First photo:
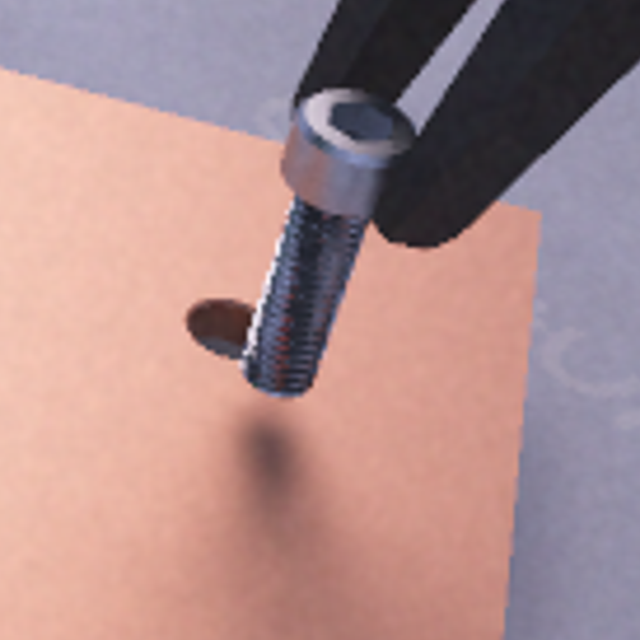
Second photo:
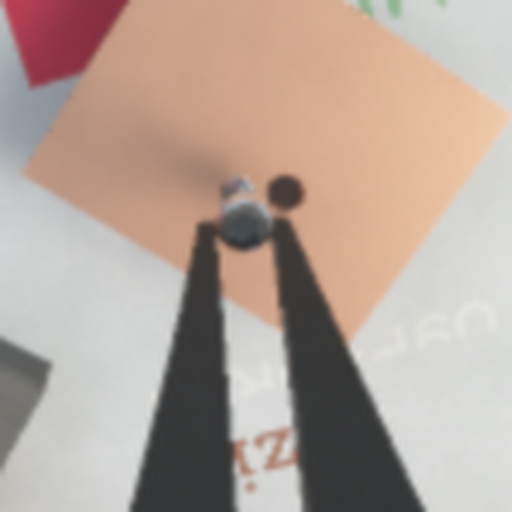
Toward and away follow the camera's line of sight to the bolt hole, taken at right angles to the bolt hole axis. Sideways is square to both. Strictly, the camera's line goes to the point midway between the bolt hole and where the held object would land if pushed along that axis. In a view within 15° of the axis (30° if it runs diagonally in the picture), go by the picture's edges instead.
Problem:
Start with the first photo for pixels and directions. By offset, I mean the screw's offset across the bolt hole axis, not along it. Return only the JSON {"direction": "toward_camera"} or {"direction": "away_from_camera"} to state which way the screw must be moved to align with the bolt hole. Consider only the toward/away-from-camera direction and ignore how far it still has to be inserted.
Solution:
{"direction": "away_from_camera"}
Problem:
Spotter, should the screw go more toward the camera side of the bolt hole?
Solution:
No
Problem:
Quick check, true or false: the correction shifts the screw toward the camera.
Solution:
False
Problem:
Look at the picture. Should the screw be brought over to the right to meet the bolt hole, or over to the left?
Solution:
left
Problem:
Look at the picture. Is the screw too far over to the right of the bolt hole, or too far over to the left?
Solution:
right
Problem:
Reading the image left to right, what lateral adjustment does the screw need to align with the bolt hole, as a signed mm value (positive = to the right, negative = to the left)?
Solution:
-3.6 mm
